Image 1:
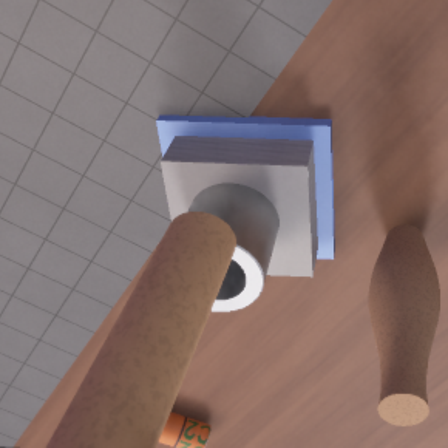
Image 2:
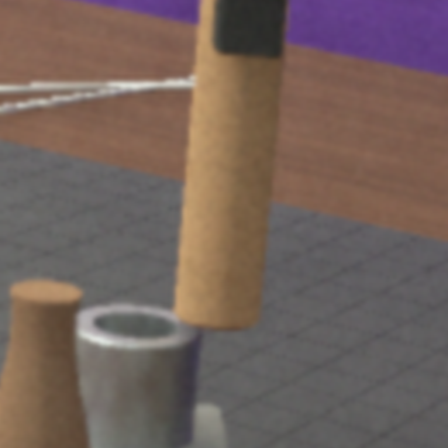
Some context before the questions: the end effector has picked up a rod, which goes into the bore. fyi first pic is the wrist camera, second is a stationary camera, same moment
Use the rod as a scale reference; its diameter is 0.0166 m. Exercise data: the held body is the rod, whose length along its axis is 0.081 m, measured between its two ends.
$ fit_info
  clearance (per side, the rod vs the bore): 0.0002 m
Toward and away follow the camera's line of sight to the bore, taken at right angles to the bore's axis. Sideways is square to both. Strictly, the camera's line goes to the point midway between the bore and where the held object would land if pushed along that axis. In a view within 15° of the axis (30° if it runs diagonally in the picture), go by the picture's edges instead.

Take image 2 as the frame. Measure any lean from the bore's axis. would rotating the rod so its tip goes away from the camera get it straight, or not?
yes
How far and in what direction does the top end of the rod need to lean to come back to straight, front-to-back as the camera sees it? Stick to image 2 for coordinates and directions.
2° toward the camera
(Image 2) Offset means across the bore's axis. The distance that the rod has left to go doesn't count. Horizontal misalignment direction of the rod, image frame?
right
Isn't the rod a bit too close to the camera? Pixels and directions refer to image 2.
No
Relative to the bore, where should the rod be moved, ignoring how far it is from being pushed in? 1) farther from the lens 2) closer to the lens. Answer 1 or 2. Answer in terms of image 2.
2
